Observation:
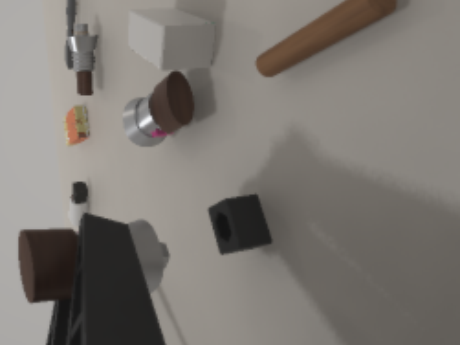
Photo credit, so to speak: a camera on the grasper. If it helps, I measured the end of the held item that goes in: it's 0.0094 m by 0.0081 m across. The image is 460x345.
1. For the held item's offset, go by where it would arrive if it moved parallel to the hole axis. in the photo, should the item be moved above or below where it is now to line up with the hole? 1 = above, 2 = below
1
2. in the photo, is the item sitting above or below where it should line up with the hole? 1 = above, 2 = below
2
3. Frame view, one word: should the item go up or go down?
up
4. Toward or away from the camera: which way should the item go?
Toward the camera
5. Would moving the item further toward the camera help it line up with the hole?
Yes
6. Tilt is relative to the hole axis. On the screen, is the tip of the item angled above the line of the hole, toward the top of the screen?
No
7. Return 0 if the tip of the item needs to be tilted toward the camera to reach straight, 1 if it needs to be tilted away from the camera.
0
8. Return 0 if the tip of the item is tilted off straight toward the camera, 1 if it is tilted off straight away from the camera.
1
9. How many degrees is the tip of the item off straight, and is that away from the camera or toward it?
17°, away from the camera
